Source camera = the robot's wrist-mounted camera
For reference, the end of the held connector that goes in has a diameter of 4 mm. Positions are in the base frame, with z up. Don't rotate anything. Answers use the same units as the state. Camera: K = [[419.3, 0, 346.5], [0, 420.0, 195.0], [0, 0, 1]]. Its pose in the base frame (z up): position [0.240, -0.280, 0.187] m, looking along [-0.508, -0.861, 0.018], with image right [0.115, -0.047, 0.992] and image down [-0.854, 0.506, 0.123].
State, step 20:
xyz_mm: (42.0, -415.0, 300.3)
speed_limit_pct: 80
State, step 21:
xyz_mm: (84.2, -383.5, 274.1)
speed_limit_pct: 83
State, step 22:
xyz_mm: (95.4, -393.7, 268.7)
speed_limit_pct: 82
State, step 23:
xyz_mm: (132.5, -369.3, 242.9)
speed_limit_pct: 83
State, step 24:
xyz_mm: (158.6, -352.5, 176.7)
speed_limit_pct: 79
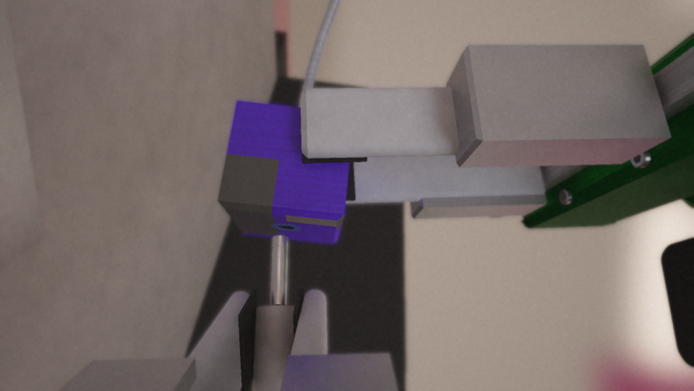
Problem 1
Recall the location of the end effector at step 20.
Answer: (42.0, -415.0, 300.3)
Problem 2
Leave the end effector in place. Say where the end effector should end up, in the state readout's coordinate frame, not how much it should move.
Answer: (158.6, -352.5, 176.7)
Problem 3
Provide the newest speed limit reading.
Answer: 79%
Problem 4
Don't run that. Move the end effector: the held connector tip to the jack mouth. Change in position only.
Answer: (-0.1, -4.0, 0.8)
